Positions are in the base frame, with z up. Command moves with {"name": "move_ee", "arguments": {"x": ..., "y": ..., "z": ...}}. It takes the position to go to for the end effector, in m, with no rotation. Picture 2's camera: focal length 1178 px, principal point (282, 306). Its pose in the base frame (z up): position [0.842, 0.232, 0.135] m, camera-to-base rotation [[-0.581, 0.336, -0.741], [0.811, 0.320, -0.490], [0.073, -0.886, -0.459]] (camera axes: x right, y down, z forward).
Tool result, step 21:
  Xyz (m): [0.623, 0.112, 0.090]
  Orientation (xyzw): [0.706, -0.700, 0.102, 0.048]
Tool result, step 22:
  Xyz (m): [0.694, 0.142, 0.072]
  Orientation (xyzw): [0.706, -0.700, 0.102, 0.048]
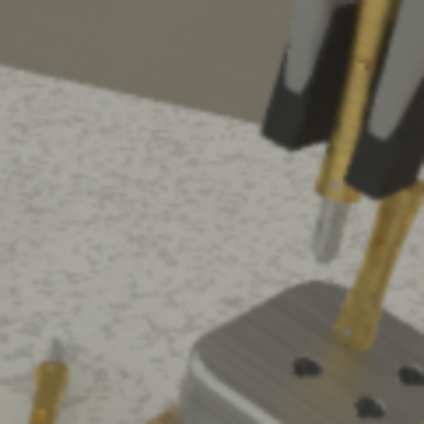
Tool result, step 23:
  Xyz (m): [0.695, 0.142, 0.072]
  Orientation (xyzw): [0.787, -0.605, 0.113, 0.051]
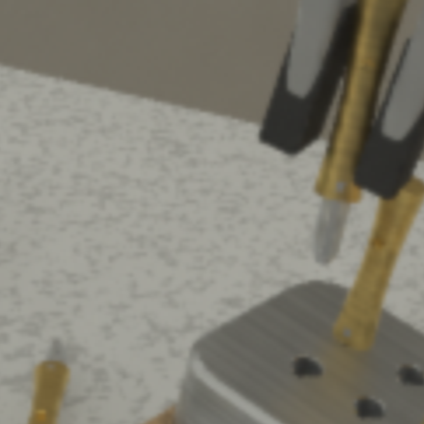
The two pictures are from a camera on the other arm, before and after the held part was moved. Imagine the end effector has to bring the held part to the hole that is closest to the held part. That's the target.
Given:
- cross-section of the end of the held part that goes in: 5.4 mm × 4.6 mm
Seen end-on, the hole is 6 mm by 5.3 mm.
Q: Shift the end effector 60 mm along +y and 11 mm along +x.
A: {"name": "move_ee", "arguments": {"x": 0.706, "y": 0.202, "z": 0.072}}

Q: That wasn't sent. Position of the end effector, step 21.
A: [0.623, 0.112, 0.090]

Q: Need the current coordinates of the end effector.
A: [0.695, 0.142, 0.072]
